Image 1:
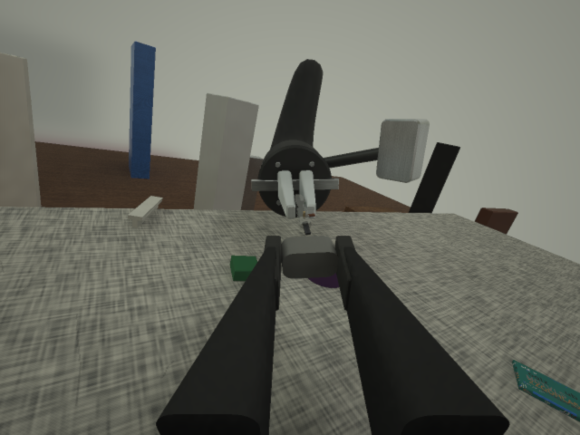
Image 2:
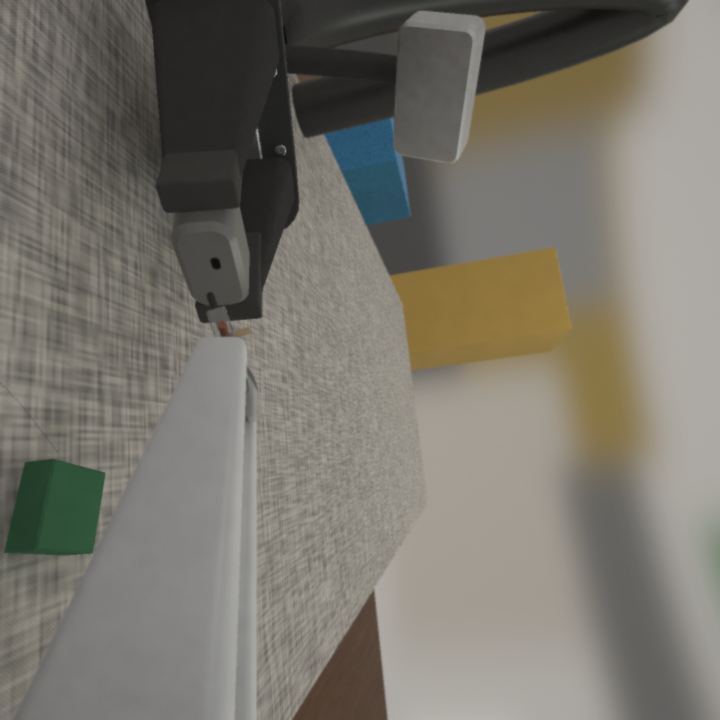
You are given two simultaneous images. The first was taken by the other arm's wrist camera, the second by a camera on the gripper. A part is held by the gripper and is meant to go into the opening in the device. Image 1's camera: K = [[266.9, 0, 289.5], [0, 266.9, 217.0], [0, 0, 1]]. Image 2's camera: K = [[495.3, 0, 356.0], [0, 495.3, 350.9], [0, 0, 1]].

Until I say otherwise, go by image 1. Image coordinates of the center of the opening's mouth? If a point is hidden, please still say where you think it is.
(310,244)
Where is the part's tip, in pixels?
(308,233)
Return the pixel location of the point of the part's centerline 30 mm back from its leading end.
(300,204)
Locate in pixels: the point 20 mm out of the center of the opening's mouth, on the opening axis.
(306,228)
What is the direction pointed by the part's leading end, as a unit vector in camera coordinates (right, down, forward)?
[0.15, 0.70, -0.69]
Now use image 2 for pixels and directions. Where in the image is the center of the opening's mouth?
(215,263)
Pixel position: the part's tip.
(210,296)
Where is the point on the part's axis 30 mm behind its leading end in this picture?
(242,385)
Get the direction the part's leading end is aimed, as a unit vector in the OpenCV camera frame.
[-0.40, -0.77, 0.50]
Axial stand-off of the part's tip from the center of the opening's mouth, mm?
13.4 mm
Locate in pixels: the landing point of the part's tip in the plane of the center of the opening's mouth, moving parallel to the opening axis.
(213,263)
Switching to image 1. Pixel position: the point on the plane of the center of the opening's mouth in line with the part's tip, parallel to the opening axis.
(310,245)
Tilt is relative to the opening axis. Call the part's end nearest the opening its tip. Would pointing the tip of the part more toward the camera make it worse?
No
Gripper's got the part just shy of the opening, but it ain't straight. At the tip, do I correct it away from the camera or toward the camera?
Toward
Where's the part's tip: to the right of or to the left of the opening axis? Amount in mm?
Left, 0.1 mm
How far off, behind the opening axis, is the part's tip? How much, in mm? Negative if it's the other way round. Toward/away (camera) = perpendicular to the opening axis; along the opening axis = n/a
0.6
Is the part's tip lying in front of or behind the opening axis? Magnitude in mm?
Behind, 0.6 mm
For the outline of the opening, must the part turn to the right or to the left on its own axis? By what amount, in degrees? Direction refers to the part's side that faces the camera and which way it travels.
Right, 2 degrees
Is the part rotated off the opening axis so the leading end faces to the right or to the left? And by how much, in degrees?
Right, 1 degree
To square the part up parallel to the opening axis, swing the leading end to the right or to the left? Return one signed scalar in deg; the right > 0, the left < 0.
-1
